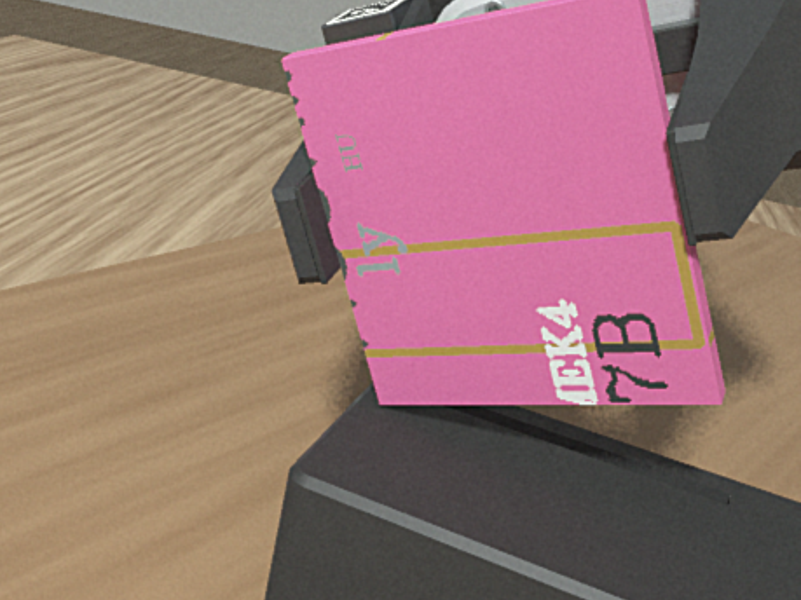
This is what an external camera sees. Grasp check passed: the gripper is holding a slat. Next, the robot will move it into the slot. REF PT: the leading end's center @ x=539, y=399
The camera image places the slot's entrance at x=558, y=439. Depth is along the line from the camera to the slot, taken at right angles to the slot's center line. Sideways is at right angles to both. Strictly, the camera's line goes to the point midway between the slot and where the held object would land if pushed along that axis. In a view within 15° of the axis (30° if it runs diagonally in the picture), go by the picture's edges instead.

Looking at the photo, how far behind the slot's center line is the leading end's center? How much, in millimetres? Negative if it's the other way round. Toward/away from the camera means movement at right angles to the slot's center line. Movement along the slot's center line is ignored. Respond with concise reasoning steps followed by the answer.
Leading end at x=539, y=399, slot at x=558, y=439
Gap along the axis ≈ 12.3 mm
Pushed straight in, it lands at x=522, y=464
Its miss has a component of 34.4 px toward the viewer
Scale that way ≈ 2.56 px/mm
Offset = 34.4 / 2.56 = 13.4 mm
Answer: -13.4

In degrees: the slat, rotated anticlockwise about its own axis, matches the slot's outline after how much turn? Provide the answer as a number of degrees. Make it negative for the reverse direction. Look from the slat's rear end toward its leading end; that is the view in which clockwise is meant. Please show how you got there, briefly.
Across its leading end, its midline runs from x=384, y=399 to x=723, y=399
Matched to the slot, that would run from x=380, y=406 to x=725, y=391
So it's rolled about 5° clockwise
Answer: 5

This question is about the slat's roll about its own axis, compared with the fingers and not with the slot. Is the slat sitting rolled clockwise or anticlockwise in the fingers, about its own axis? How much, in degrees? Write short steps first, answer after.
Across its leading end, its midline runs from x=384, y=399 to x=723, y=399
Square in the fingers, that would run from x=380, y=406 to x=725, y=391
So it's rolled about 5° clockwise
Answer: Clockwise, 5°

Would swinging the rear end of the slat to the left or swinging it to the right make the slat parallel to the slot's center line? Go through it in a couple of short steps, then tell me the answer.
Leading end at x=539, y=399
50 mm back along its center line: x=468, y=113
If it were straight, that would be at x=615, y=107
The difference has a component of 138.5 px to the left
At about 6.69 px/mm, that's 138.5 / 6.69 = 20.7 mm
Its rear end leans asin(20.7 / 50) = 24° that way, so its leading end points to the right
Answer: Right

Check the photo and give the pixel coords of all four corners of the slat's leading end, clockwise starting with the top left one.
x=389, y=394, x=725, y=392, x=721, y=405, x=380, y=405

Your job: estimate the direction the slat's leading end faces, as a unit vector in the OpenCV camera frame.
[0.28, 0.93, 0.24]

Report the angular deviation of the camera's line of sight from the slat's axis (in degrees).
62°
